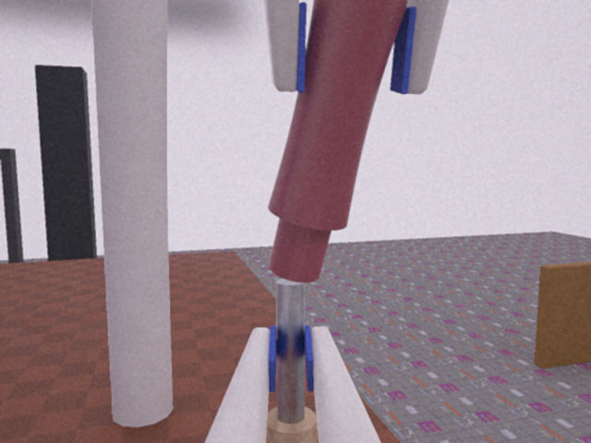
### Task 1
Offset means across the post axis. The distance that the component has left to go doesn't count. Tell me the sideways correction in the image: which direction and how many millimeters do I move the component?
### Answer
Left, 1 mm
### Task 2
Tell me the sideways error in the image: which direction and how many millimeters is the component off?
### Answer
Right, 1 mm
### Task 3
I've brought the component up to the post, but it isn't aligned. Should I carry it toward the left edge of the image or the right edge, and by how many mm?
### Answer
The left edge, 1 mm
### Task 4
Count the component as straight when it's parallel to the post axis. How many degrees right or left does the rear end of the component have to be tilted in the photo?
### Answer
13° left.
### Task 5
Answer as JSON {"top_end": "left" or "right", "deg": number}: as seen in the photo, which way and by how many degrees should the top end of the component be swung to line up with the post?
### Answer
{"top_end": "left", "deg": 13}
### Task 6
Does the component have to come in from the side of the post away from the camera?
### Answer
No
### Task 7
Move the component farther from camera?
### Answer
Yes
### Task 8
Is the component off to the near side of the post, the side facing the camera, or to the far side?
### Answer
near
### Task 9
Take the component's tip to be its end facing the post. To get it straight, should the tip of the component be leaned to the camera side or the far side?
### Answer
Lean it 11° to the camera side.
